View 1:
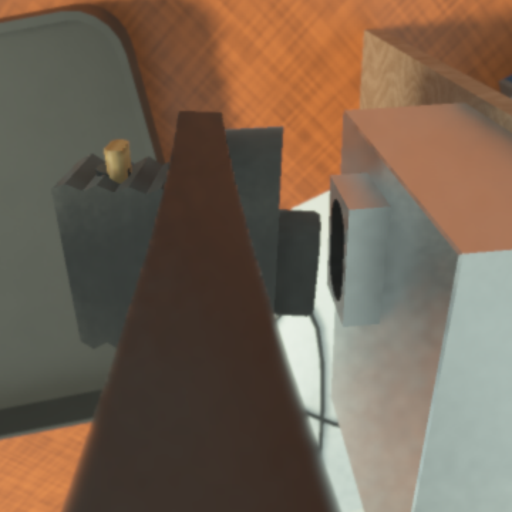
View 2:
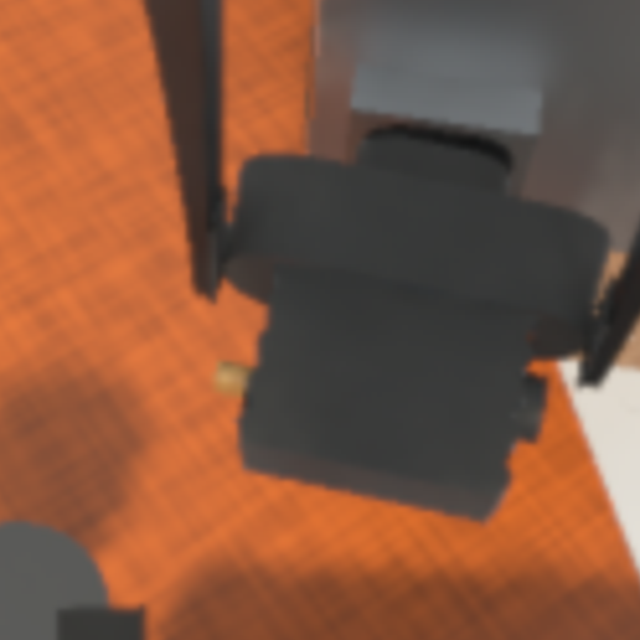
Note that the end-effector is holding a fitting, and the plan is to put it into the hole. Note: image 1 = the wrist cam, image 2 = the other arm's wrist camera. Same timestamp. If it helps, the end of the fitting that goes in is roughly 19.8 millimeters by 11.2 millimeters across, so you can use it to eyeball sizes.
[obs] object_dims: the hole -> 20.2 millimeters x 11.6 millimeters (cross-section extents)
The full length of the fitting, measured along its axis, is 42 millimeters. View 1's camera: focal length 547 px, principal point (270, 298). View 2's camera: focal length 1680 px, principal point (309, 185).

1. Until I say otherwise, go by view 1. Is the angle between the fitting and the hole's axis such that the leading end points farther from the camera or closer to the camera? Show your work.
If it were straight, the fitting would be seen about 81° from end-on
It's seen about 86° from end-on
Its rear end leans 86 - 81 = 5° farther from the camera, so its leading end points closer to the camera
=> closer

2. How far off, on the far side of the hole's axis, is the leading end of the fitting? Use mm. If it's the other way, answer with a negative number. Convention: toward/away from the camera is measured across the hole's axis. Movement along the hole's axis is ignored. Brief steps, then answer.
View 1: leading end at (316, 265), hole at (336, 251)
View 2: leading end at (433, 162), hole at (437, 155)
Let g be the gap along the axis, d the offset away from view 1's camera, and s the offset downward in view 1
s ≈ 2.2 mm
In view 1 it looks 3.8 mm out along the axis: 0.98 g + 0.2 d = 3.8
In view 2 it looks -0.4 mm across the axis (right is positive): 0.47 d + 0.88 s = -0.4
Solving: g = 4.9 mm, d = -5.0 mm
=> -5.0

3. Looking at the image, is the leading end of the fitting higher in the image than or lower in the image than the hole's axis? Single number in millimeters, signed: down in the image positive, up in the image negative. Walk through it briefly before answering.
Leading end at (316, 265), hole at (336, 251)
Gap along the axis ≈ 4.9 mm
Pushed straight in, it lands at (343, 263)
Its miss has a component of 12.1 px down in the image
Scale that way ≈ 5.5 px/mm
Offset = 12.1 / 5.5 = 2.2 mm
=> 2.2
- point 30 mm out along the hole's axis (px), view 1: (174, 264)
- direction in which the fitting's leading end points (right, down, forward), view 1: [1.00, 0.05, -0.01]
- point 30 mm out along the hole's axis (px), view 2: (413, 360)
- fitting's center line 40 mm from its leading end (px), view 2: (370, 467)
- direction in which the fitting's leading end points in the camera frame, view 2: [0.21, -0.89, 0.40]
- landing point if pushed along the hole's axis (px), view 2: (436, 130)
